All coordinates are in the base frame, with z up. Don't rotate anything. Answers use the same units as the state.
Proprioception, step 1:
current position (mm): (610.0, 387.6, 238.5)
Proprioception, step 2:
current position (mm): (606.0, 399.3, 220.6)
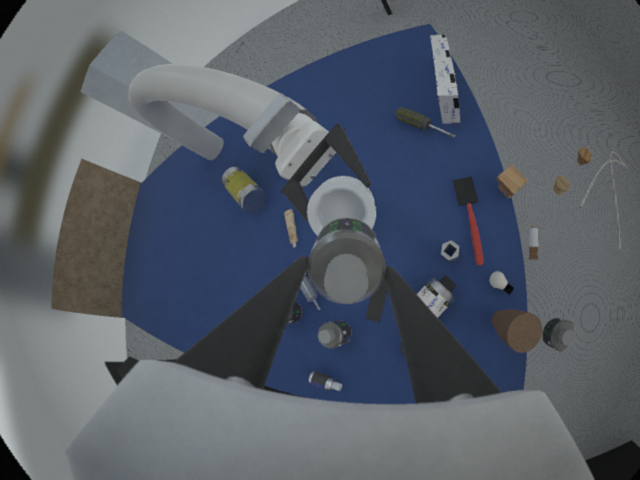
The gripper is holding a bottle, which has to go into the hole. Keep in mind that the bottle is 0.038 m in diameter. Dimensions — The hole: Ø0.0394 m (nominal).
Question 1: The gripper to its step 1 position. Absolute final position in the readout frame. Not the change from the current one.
(610.0, 387.6, 238.5)
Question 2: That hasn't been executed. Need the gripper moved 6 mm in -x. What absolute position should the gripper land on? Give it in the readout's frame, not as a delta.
(600.0, 399.3, 220.6)
